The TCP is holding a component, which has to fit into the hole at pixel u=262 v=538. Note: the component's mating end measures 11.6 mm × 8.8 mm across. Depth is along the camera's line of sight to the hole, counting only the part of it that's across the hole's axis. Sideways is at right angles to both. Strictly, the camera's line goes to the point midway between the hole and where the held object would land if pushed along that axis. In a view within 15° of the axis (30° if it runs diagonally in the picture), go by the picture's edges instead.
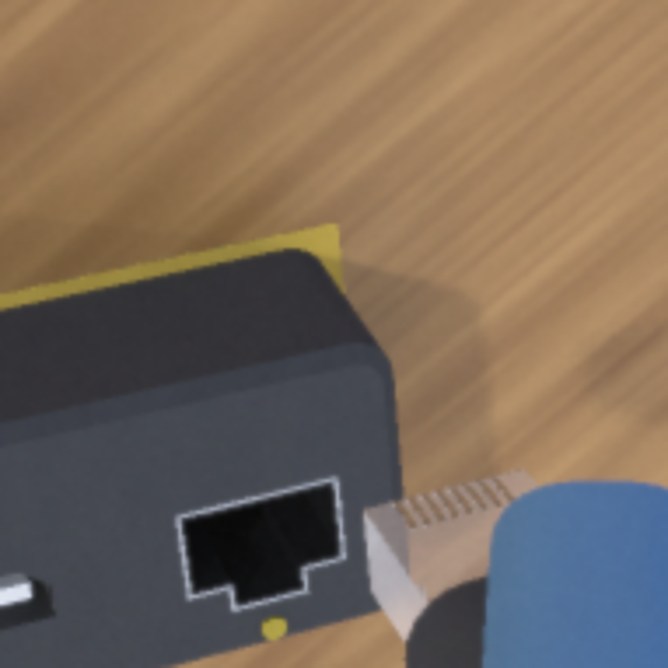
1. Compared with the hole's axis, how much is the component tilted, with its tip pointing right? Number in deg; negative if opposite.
-1.6
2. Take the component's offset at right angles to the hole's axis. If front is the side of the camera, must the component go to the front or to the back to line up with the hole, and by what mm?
To the back, 10 mm.
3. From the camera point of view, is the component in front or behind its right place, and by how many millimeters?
In front, 10 mm
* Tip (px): [446, 528]
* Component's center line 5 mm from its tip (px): [473, 564]
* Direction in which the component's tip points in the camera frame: [-0.40, -0.47, 0.79]
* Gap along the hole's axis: 24 mm
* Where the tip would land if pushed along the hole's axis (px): [339, 366]
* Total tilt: 2.3°
